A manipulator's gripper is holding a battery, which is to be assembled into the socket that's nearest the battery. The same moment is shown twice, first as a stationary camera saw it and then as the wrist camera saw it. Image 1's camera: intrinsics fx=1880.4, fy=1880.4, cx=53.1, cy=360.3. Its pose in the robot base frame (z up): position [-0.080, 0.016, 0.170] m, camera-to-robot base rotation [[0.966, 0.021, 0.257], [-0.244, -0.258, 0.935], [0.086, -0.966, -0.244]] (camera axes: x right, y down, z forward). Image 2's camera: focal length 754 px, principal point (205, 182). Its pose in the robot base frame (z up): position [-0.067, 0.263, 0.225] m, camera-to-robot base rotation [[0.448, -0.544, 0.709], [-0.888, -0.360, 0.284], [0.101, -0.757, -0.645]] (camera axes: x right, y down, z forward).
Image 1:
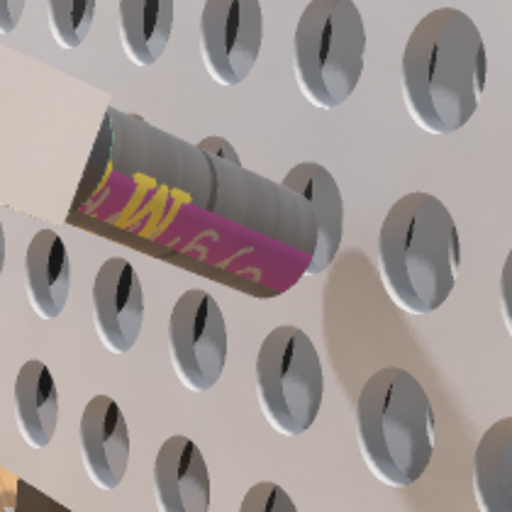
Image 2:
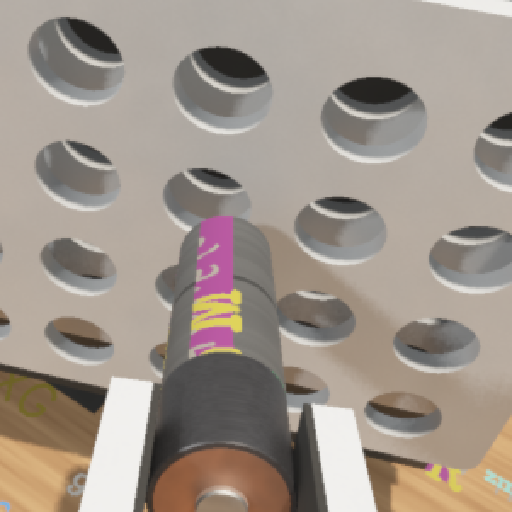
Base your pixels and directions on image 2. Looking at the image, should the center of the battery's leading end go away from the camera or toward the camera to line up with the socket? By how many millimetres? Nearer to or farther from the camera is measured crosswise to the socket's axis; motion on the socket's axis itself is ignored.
Toward, 2.4 mm
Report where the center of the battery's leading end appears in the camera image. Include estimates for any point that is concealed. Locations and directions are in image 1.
(275, 244)
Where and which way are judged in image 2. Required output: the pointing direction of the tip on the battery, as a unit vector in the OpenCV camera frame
[0.03, -0.36, 0.93]
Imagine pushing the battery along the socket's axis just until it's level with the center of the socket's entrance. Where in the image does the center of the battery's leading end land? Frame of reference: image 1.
(328, 243)
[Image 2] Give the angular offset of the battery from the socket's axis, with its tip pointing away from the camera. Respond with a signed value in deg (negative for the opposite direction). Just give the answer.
19
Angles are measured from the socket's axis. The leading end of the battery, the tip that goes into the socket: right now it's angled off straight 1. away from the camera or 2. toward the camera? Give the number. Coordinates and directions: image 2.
1
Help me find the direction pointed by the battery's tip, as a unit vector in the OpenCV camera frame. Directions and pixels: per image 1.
[0.73, 0.24, 0.65]
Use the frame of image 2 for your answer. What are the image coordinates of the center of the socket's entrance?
(206, 204)
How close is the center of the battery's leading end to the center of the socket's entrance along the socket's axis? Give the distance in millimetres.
10.9 mm
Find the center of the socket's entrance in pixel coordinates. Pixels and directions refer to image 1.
(307, 218)
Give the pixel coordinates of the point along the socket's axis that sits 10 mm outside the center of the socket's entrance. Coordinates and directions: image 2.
(196, 236)
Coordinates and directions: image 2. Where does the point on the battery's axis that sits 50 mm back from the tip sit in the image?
(222, 421)
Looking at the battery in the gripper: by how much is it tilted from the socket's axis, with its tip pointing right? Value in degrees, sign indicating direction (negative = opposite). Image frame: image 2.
-5
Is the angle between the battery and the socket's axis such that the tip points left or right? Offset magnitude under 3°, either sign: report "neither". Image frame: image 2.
Left
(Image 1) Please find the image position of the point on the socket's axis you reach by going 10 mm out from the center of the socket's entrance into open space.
(259, 219)
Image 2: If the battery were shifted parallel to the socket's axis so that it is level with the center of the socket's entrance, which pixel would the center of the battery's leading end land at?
(234, 220)
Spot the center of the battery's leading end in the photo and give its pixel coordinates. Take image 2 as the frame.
(225, 256)
